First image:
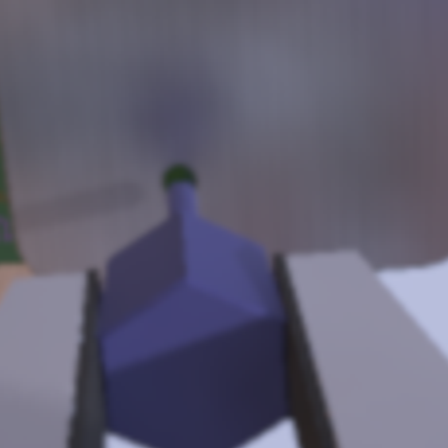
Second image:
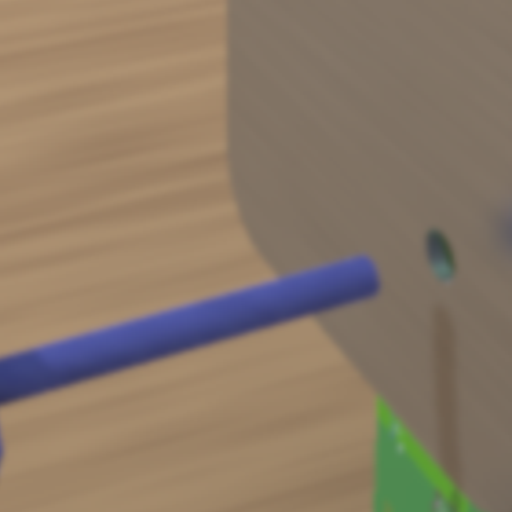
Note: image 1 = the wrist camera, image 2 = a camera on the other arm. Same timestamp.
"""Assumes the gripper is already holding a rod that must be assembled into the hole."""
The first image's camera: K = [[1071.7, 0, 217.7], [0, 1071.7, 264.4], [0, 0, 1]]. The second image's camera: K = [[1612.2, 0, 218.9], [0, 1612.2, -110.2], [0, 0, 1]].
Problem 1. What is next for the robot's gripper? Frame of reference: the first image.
It's lined up and straight, so guide it straight in.
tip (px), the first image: (180, 196)
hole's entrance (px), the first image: (179, 181)
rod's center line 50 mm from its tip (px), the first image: (191, 330)
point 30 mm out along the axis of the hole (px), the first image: (184, 242)
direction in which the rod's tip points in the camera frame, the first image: [-0.05, -0.32, 0.95]
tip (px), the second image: (369, 275)
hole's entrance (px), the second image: (439, 255)
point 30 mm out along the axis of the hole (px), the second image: (159, 335)
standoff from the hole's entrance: 8.1 mm
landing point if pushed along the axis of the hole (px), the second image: (440, 255)
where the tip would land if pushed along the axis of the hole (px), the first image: (179, 182)
